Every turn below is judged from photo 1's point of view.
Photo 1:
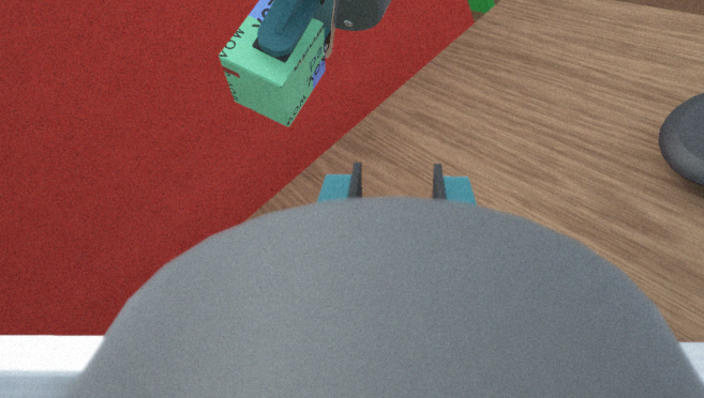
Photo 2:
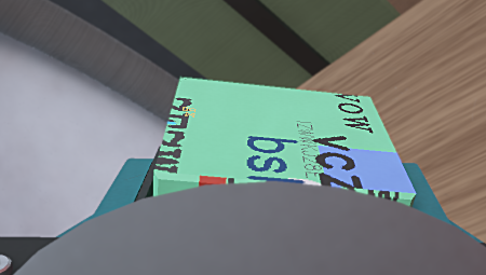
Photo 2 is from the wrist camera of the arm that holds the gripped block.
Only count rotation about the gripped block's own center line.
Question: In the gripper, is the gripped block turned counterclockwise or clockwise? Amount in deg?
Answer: counterclockwise, 6 degrees

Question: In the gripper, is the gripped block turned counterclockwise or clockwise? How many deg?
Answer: counterclockwise, 6 degrees
